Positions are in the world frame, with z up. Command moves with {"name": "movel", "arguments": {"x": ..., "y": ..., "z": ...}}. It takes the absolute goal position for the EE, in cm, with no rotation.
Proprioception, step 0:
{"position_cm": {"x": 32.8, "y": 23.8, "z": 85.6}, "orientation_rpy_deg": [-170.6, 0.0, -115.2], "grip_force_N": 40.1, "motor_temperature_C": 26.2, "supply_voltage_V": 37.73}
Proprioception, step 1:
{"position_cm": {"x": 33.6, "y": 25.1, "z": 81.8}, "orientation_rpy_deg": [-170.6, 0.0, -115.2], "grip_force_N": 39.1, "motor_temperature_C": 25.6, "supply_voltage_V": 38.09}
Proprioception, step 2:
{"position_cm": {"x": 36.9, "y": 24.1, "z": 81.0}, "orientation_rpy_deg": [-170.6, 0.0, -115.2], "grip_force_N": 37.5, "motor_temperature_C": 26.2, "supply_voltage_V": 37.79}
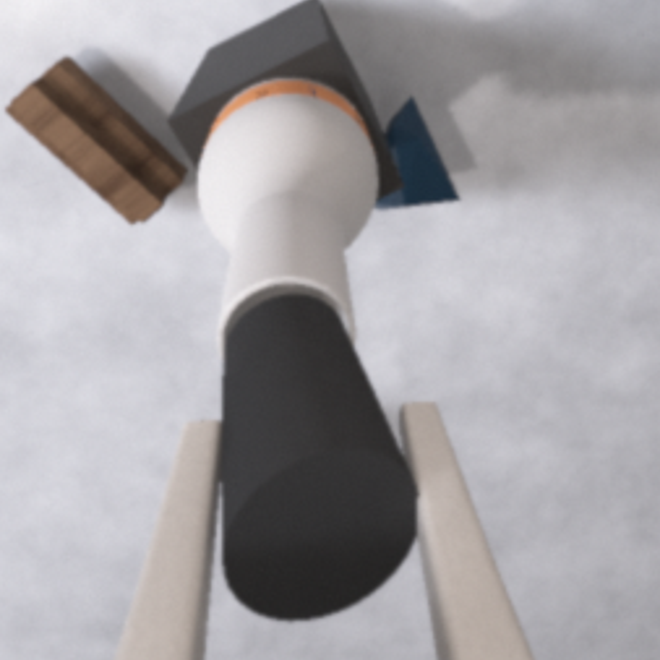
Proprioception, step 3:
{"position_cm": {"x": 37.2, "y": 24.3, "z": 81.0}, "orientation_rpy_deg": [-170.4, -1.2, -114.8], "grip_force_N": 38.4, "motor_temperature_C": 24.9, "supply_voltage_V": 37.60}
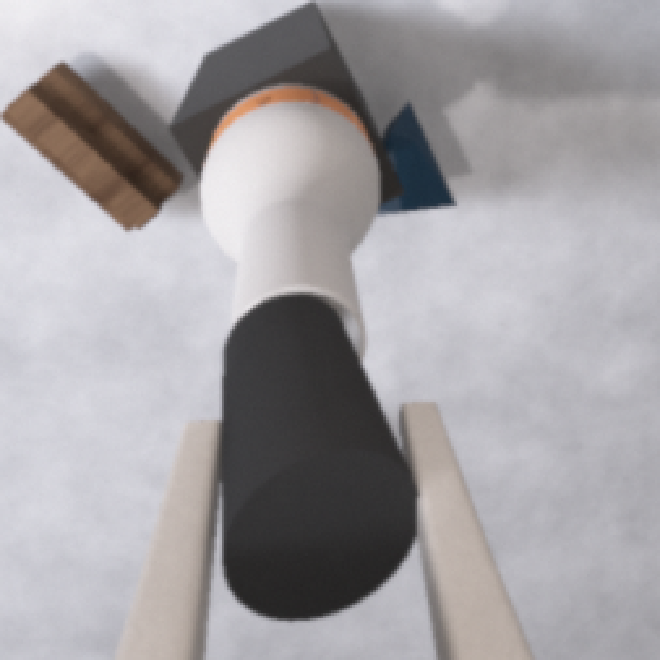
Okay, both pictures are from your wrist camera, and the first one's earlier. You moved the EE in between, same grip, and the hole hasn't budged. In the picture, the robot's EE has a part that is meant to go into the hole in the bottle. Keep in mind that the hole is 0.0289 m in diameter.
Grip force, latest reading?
38.4 N
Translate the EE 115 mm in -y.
{"name": "movel", "arguments": {"x": 37.2, "y": 12.8, "z": 81.0}}
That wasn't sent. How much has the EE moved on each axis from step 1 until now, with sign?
{"x": 3.6, "y": -0.8, "z": -0.8}
